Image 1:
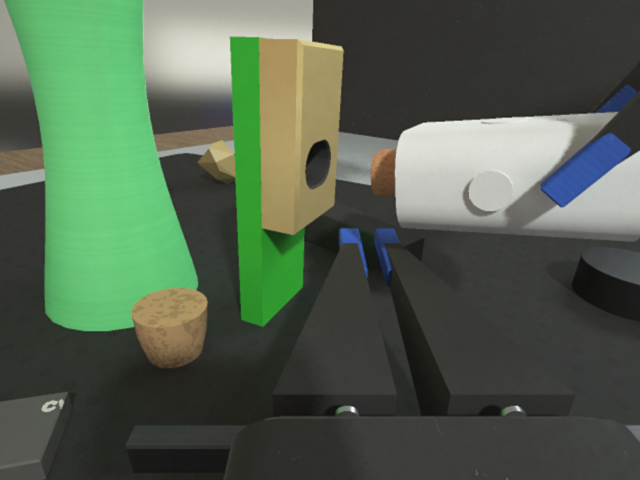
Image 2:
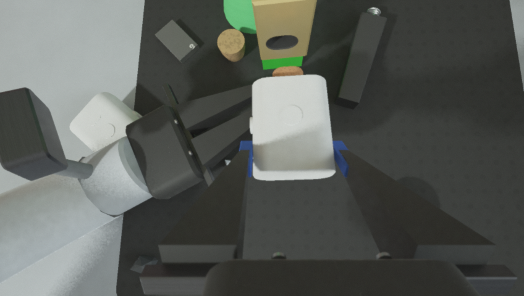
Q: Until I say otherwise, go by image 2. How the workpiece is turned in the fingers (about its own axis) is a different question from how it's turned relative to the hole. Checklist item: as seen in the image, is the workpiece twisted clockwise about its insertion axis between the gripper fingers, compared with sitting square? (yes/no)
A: No
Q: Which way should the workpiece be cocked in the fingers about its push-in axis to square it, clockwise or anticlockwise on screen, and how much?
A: clockwise, 4°
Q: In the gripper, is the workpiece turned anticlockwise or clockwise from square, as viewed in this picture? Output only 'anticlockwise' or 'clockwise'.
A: anticlockwise
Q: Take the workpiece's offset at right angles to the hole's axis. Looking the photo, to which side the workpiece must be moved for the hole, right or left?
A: Left
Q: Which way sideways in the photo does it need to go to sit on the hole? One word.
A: left
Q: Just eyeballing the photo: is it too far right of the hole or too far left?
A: It's too far right.
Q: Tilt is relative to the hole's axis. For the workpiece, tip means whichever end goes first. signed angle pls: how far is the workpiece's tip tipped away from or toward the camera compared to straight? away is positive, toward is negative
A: +9°
